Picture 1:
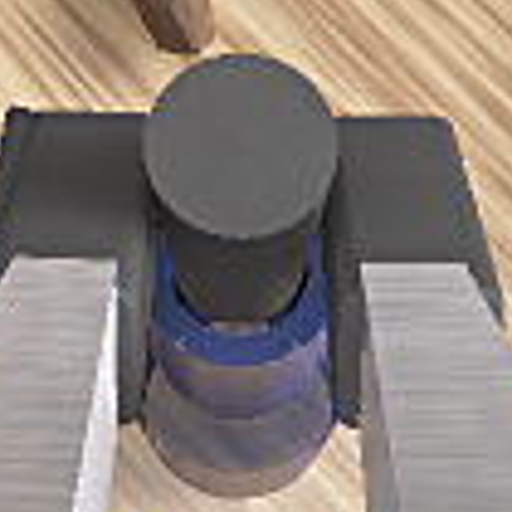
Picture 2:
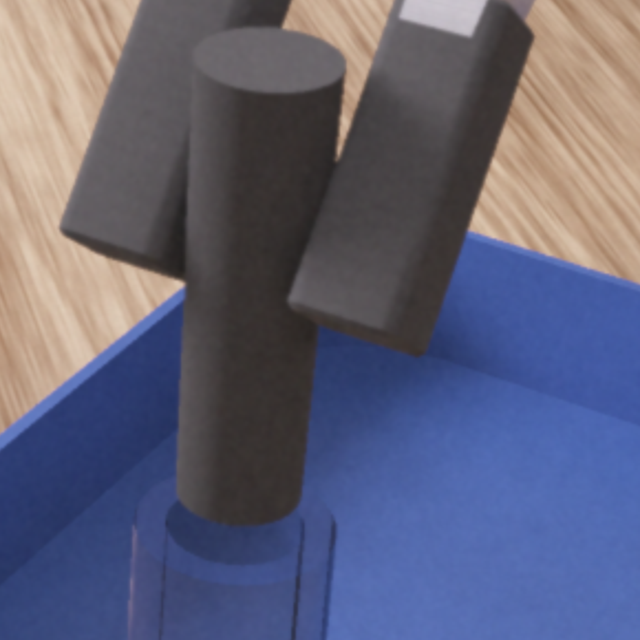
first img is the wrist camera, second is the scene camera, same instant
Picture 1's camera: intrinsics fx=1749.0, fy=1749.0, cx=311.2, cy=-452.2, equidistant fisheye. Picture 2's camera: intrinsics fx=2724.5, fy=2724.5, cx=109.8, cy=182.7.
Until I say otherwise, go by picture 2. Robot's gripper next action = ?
It's lined up and straight, so guide it straight in.
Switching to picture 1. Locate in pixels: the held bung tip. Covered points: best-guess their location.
[238, 262]
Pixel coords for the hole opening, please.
[238, 268]
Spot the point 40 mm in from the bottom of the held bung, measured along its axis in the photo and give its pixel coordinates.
[240, 155]
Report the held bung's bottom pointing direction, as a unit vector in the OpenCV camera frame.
[-0.04, 0.56, 0.83]
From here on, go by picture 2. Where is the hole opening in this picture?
[235, 524]
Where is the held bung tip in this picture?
[238, 490]
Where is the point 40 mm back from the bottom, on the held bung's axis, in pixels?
[267, 94]
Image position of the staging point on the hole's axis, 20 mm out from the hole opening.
[249, 336]
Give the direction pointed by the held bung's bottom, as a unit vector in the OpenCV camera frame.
[-0.04, 0.88, 0.47]
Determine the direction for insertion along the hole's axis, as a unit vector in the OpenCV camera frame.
[-0.04, 0.88, 0.47]
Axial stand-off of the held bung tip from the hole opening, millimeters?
3.7 mm
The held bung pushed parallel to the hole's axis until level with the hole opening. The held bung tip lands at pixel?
[236, 523]
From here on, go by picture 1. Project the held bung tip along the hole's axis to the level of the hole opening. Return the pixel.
[238, 269]
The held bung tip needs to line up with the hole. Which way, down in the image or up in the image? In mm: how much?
Up, 0.1 mm
